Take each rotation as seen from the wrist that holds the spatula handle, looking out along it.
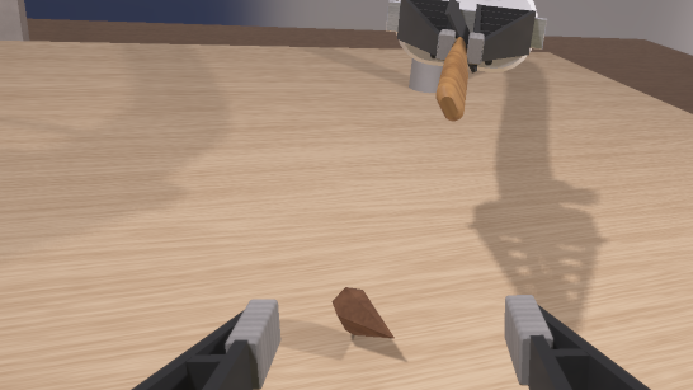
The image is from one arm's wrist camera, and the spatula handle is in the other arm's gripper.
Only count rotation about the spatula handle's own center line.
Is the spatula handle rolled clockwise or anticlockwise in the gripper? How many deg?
32° clockwise
